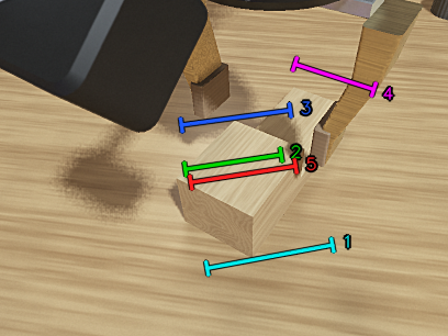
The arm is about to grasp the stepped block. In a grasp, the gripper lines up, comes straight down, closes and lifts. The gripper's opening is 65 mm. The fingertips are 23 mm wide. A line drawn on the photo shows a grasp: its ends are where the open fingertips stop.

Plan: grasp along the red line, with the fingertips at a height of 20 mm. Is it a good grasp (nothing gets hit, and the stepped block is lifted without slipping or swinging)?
No
